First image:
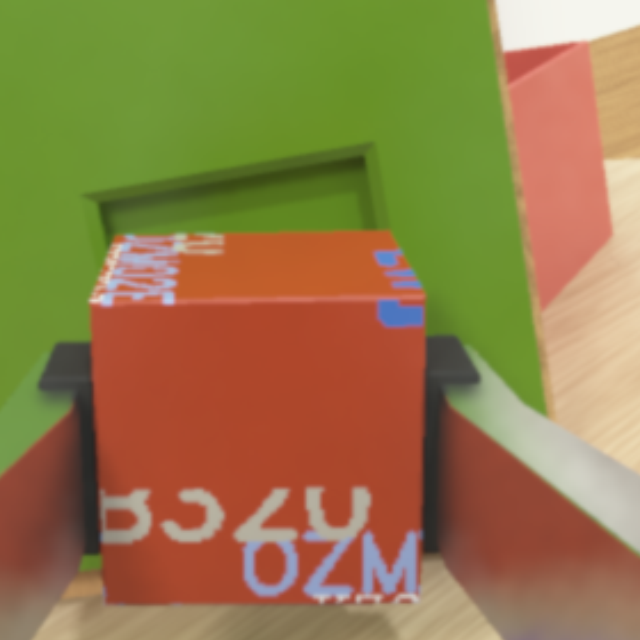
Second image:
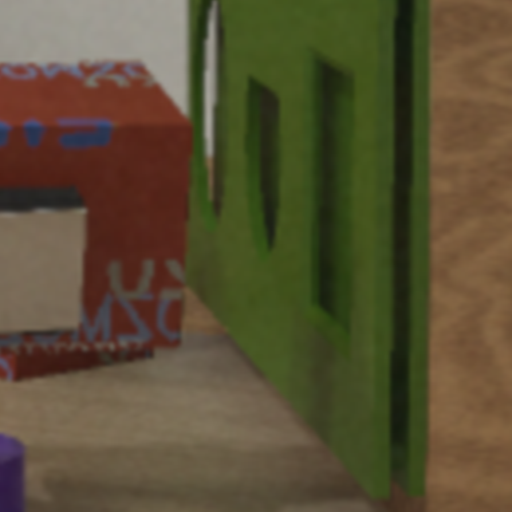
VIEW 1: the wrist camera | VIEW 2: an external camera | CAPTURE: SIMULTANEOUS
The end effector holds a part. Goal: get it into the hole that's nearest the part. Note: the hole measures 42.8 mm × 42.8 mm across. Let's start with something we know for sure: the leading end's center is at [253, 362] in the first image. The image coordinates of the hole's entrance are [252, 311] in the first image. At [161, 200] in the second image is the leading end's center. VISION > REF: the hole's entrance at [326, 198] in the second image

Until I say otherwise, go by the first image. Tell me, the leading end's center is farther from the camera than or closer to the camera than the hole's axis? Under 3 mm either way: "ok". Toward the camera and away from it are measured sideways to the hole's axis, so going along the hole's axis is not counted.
ok
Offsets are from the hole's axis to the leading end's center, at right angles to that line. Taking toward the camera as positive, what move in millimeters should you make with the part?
-1 mm
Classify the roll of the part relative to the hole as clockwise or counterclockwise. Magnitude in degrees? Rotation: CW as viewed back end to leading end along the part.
Clockwise, 9.9°
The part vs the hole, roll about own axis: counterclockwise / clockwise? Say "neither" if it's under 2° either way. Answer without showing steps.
Clockwise
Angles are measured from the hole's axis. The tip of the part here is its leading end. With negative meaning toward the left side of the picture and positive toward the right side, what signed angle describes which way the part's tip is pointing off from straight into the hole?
-5.1°
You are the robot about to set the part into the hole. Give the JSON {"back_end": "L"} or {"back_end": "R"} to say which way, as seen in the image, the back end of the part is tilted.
{"back_end": "R"}
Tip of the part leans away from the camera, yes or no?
Yes
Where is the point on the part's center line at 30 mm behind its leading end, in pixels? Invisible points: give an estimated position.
[257, 437]
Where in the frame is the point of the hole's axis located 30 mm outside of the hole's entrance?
[234, 372]
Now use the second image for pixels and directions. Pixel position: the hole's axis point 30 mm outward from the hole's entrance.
[145, 200]
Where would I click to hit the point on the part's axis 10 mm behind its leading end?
[101, 202]
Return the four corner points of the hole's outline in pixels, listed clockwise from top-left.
[306, 56], [351, 82], [348, 349], [303, 305]
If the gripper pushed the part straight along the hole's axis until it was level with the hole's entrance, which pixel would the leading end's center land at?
[329, 198]
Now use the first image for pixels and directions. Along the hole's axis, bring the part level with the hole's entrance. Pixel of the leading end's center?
[268, 307]
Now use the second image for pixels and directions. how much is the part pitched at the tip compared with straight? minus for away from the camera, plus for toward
-5.8°
